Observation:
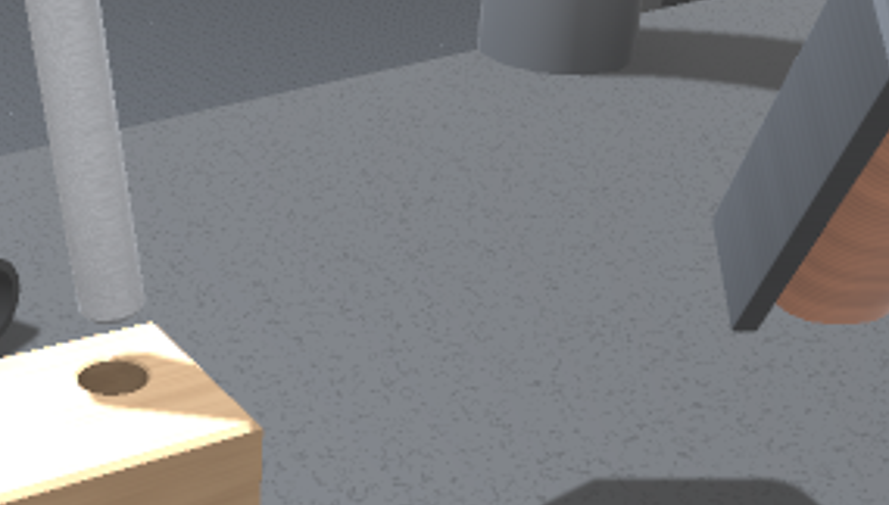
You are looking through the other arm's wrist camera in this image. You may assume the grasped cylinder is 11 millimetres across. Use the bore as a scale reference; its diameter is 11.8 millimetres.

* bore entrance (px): (112, 375)
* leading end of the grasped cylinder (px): (113, 313)
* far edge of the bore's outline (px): (112, 357)
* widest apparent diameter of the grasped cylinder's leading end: 46 px
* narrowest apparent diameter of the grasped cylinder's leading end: 21 px
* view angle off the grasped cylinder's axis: 62°
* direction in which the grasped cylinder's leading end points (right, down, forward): [0.09, 0.90, 0.42]
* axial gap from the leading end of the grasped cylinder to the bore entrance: 10 mm
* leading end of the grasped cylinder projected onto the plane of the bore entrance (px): (113, 364)

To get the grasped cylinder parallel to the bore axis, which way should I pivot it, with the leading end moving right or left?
left

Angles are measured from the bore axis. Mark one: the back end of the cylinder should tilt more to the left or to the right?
right

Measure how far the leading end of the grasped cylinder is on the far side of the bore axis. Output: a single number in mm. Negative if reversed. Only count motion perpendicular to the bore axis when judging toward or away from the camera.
+4
